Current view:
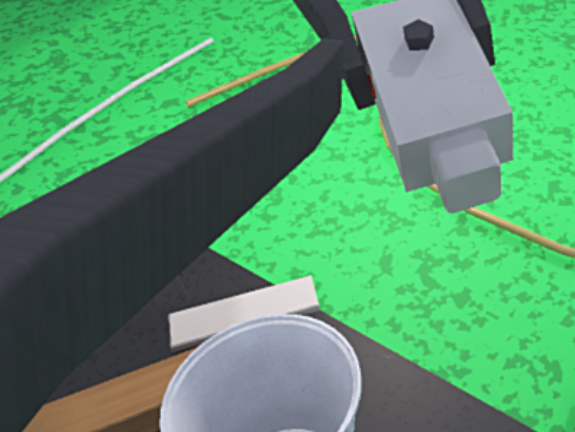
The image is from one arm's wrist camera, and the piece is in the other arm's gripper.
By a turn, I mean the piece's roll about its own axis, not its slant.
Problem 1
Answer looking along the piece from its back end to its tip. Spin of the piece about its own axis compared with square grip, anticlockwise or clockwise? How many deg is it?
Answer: 4.1 degrees anticlockwise
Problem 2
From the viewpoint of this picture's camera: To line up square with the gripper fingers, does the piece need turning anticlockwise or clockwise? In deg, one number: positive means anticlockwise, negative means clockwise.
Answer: 4.1
